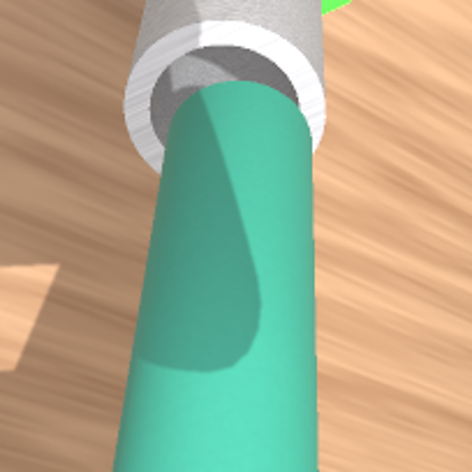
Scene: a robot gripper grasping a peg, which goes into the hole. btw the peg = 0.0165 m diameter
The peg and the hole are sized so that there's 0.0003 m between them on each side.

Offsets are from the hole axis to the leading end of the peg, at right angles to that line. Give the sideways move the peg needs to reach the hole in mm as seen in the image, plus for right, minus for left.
-2.0 mm
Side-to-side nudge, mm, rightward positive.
-2.0 mm
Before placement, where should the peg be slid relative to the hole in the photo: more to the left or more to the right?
It should be slid more to the left.
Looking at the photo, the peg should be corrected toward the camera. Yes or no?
Yes
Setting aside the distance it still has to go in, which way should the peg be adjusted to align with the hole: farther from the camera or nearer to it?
Nearer
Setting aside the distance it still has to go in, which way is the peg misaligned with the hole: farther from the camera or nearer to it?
Farther
